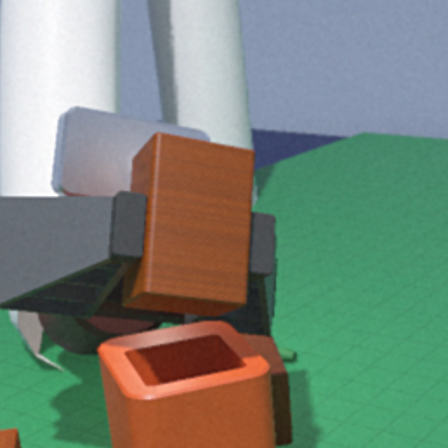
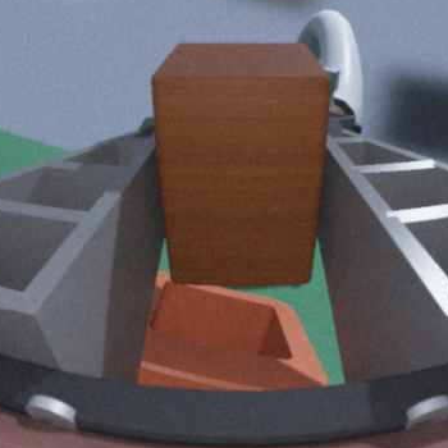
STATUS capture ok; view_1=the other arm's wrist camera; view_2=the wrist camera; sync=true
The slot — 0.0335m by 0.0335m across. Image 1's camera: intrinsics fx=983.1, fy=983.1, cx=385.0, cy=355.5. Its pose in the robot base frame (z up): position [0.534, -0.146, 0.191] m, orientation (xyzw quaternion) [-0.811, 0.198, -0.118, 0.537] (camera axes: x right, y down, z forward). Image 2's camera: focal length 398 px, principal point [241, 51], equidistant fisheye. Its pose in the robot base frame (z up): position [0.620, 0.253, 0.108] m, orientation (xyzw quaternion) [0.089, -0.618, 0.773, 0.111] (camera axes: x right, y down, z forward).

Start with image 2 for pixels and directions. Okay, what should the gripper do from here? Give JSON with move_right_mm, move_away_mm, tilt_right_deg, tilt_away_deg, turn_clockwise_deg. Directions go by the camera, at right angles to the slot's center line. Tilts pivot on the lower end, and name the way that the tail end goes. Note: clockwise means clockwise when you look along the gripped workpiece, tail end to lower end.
{"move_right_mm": 0.9, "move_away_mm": -4.8, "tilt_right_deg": 12, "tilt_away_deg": 27, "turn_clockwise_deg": 0}

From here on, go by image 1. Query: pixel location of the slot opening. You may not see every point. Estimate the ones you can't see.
[184, 358]

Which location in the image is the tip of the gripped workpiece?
[182, 306]

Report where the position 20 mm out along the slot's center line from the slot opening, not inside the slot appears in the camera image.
[178, 302]

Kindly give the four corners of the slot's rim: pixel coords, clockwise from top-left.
[122, 351], [217, 333], [248, 366], [146, 387]

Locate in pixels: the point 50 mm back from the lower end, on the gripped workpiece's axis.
[192, 154]

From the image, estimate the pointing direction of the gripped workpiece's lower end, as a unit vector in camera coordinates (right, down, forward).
[-0.04, 0.99, -0.11]

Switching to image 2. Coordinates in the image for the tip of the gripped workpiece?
[241, 244]

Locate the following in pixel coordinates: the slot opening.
[221, 317]

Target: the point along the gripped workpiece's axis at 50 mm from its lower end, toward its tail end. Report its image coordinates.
[241, 57]

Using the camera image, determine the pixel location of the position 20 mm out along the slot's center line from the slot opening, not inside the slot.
[242, 250]

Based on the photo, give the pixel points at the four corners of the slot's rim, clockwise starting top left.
[165, 279], [274, 306], [294, 360], [147, 328]

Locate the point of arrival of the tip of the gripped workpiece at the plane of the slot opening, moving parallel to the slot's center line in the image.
[220, 310]

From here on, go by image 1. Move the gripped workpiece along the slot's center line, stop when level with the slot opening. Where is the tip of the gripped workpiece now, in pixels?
[189, 363]

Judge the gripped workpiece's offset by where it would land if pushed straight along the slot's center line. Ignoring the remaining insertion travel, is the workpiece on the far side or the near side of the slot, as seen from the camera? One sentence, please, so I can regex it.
It is on the near side.

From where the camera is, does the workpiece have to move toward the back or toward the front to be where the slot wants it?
back
